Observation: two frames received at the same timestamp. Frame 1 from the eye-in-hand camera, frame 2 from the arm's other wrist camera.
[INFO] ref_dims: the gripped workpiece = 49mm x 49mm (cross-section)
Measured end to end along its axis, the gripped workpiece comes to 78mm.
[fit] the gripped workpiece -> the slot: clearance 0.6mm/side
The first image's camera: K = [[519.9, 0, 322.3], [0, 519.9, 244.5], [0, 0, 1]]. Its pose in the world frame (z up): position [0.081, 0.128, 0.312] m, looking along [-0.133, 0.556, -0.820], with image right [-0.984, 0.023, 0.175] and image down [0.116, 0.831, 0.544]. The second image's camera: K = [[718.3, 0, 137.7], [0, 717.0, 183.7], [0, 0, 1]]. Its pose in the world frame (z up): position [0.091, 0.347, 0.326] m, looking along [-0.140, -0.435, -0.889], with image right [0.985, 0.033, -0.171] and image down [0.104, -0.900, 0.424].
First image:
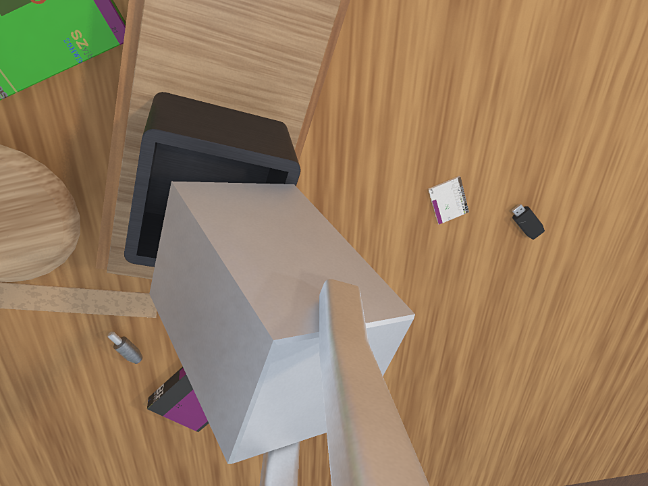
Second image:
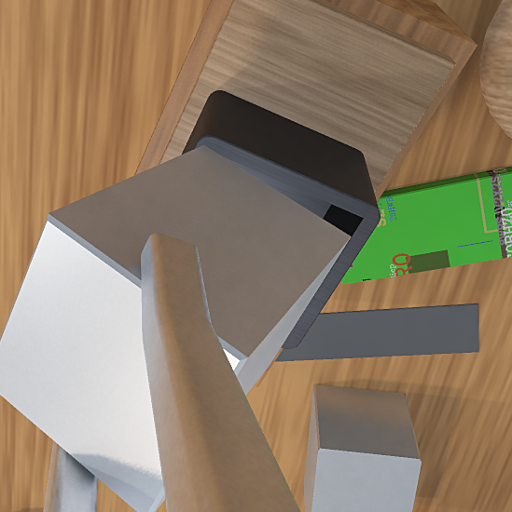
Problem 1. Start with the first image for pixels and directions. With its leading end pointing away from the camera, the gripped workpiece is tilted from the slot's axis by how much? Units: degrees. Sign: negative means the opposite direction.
-6
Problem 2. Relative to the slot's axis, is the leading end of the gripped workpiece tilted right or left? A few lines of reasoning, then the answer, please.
Leading end at (221, 237)
50 mm back along its center line: (280, 324)
If it were straight, that would be at (224, 323)
The difference has a component of 57.7 px right
At about 3.19 px/mm, that's 57.7 / 3.19 = 18.1 mm
Its tail end leans asin(18.1 / 50) = 21° that way, so its leading end points left
Final answer: Left
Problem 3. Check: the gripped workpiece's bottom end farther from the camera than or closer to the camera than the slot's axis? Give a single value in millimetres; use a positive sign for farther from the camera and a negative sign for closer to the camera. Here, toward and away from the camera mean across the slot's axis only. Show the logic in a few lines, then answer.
The first image: leading end at (221, 237), slot at (210, 214)
The second image: leading end at (238, 255), slot at (250, 249)
Let g be the gap along the axis, d the offset away from the first image's camera, and s the offset to the right in the first image
s ≈ 4.0 mm
In the first image it looks 8.6 mm out along the axis: 0.5 g + 0.87 d - 0.02 s = 8.6
In the second image it looks 1.9 mm out along the axis: 0.5 g - 0.85 d - 0.14 s = 1.9
Solving: g = 11.1 mm, d = 3.6 mm
Final answer: 3.6
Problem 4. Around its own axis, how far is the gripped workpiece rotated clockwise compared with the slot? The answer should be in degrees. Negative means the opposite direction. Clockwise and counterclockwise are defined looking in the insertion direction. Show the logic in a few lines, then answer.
Across its leading end, its midline runs from (161, 239) to (274, 234)
Matched to the slot, that would run from (161, 239) to (274, 234)
So it's rolled about 0°
Final answer: 0
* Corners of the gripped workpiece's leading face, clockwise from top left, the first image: (172, 182), (290, 185), (259, 279), (151, 290)
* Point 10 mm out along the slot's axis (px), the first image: (210, 227)
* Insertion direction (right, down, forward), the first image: [-0.18, -0.54, 0.82]
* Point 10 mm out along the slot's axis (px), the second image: (249, 266)
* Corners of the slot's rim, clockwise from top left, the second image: (210, 150), (363, 218), (287, 338), (148, 277)
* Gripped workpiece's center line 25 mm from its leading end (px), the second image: (203, 284)
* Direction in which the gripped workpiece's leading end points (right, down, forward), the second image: [0.50, -0.23, 0.84]
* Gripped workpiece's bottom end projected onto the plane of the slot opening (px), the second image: (240, 236)
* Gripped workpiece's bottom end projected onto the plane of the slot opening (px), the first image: (221, 222)
